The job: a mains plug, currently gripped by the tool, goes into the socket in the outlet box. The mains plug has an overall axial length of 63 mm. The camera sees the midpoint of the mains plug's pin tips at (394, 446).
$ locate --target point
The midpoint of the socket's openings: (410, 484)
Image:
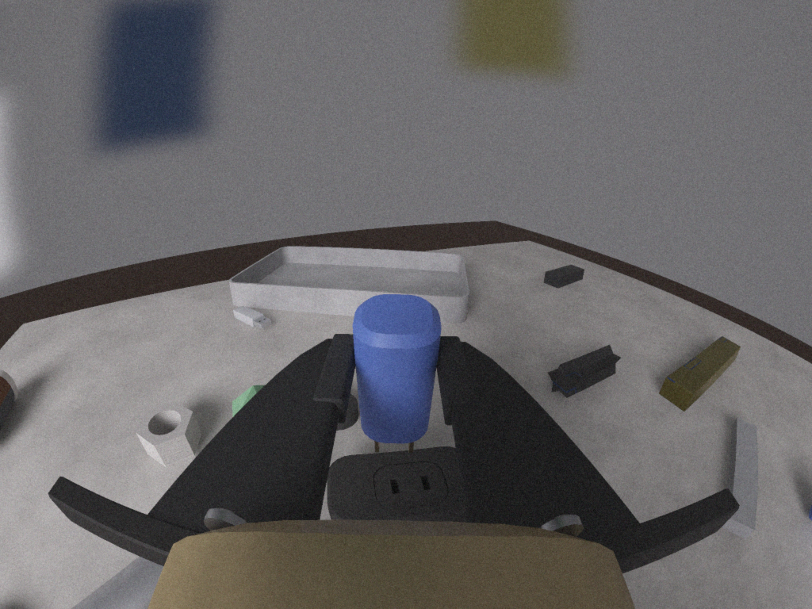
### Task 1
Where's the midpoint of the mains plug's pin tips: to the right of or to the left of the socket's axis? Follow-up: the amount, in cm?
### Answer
Left, 0.70 cm
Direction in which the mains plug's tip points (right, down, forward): [-0.04, 0.83, 0.56]

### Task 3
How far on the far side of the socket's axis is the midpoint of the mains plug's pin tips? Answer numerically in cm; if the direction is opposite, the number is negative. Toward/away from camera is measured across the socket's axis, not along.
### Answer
0.45

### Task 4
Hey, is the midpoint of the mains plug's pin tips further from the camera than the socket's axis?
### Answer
Yes

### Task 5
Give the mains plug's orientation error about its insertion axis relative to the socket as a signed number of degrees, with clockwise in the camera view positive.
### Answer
8.6°

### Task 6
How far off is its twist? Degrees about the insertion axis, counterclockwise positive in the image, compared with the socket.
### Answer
-8.6
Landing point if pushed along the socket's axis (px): (393, 474)

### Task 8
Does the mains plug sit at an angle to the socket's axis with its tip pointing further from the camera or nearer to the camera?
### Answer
Further

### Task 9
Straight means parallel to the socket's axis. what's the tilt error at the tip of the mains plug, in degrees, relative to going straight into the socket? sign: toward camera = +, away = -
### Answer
-10.2°
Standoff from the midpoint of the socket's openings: 1.84 cm
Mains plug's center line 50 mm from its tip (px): (396, 350)
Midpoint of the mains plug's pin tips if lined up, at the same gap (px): (412, 455)
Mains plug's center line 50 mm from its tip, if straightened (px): (395, 332)
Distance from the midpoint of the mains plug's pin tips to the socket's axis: 0.83 cm
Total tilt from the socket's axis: 10.2°
